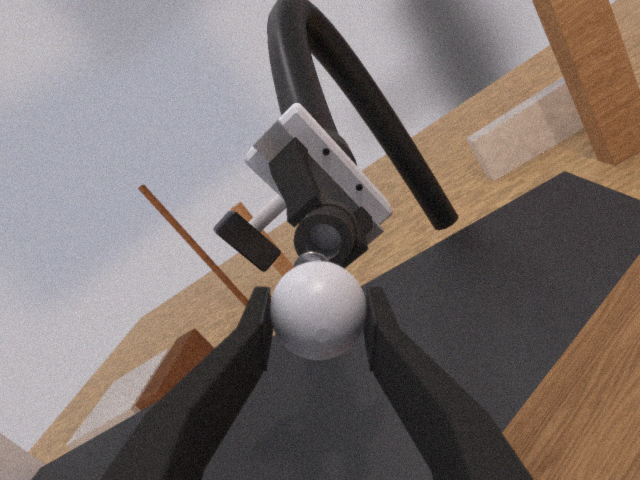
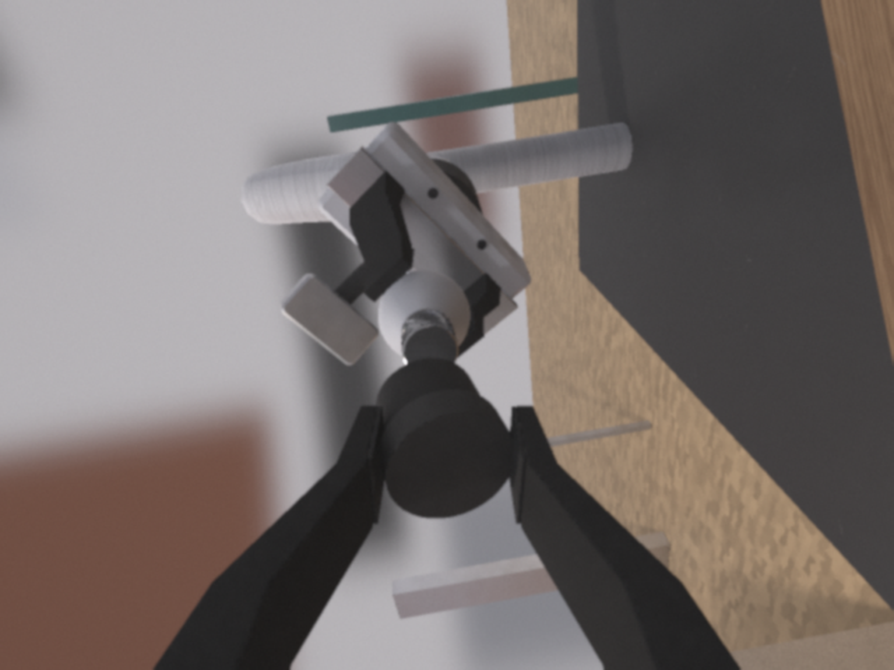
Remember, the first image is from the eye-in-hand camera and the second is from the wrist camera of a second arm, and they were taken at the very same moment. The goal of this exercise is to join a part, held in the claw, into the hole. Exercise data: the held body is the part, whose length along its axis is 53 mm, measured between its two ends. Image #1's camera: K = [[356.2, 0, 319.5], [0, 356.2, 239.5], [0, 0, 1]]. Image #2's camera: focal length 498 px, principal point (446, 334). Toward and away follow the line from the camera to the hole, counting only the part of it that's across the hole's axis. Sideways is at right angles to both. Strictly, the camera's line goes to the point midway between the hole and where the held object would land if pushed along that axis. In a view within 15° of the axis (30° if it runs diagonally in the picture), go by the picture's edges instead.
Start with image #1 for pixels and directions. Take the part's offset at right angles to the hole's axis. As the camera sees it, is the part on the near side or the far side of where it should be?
the far side
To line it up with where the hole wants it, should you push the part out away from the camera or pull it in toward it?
Pull in
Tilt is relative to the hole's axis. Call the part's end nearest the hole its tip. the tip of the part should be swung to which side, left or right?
right
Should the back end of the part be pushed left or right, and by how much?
Left, 12°
